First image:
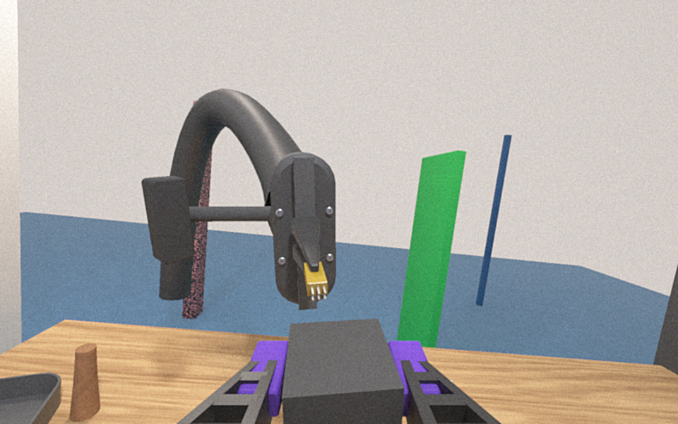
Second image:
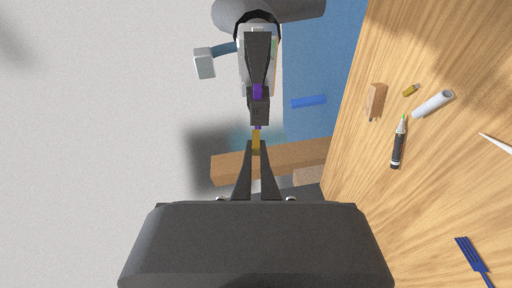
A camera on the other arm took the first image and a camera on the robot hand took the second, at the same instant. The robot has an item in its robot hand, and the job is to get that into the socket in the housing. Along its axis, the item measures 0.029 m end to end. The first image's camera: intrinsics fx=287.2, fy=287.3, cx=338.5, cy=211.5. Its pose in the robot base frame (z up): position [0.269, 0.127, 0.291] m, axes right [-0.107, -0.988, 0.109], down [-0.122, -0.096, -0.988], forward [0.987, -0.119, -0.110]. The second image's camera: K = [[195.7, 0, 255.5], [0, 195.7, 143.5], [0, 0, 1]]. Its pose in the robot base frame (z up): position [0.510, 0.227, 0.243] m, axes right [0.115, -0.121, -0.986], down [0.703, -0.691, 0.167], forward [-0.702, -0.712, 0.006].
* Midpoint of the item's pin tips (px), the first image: (319, 297)
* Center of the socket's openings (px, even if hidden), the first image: (320, 334)
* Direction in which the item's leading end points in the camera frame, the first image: [0.18, 0.23, -0.96]
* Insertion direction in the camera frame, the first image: [0.09, 0.24, -0.97]
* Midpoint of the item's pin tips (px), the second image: (256, 128)
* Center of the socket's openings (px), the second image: (255, 111)
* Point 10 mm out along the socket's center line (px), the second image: (255, 118)
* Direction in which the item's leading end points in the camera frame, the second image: [0.00, -0.65, 0.76]
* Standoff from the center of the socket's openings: 23.9 mm
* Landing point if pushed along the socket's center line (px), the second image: (256, 111)
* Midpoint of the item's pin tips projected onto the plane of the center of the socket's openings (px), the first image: (321, 334)

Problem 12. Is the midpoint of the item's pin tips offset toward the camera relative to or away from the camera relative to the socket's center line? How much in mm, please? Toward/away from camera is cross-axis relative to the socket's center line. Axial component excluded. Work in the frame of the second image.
Away, 0.2 mm

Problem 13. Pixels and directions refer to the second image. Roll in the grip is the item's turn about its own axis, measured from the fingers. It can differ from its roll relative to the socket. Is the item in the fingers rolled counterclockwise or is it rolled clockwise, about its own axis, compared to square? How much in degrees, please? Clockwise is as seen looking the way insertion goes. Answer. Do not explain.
0 degrees

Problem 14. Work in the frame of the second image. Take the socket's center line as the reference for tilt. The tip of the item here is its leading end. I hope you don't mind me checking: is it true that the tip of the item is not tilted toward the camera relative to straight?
Yes

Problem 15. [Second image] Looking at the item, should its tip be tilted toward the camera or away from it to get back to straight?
toward

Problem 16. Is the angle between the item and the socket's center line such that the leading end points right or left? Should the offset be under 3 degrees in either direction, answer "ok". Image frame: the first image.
Right

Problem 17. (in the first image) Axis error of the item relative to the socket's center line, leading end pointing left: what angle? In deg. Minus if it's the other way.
-5
